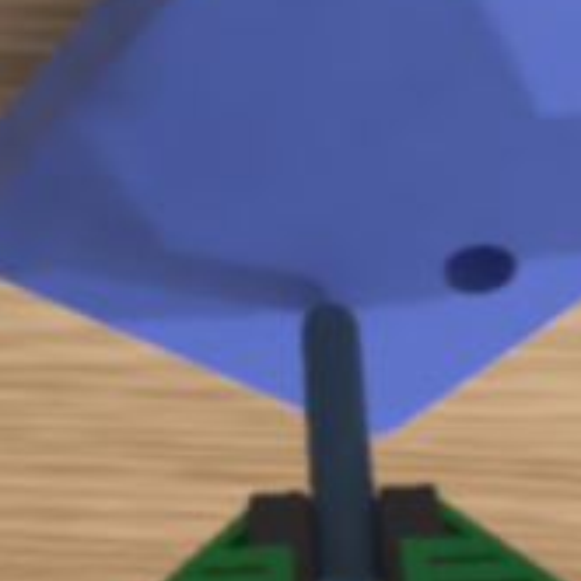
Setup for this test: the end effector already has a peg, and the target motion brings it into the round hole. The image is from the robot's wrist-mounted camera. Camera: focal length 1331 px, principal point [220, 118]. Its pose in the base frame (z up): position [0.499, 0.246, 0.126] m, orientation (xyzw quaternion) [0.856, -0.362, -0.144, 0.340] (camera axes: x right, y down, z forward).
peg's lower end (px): [328, 309]
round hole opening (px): [479, 270]
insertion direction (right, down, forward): [0.00, -0.69, 0.73]
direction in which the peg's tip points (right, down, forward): [0.00, -0.69, 0.73]
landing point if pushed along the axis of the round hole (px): [327, 300]
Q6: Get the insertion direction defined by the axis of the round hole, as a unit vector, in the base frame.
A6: [0.00, 0.00, -1.00]
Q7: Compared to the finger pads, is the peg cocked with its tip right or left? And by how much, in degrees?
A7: 0 degrees
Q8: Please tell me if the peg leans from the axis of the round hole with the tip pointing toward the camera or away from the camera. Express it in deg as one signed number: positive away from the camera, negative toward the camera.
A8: 0
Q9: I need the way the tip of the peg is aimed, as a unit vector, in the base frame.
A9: [0.00, 0.00, -1.00]
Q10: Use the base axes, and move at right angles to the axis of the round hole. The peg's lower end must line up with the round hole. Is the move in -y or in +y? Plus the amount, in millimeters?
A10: -y, 9.3 mm
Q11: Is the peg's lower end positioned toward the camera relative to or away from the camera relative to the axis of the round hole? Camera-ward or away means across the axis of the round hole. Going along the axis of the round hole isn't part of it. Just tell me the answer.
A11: away
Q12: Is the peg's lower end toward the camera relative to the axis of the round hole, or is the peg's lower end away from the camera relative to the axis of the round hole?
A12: away
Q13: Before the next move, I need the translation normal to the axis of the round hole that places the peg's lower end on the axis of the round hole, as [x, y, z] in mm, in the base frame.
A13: [17.4, -9.3, 0.0]
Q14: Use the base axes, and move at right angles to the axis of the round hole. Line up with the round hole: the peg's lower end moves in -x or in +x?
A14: +x
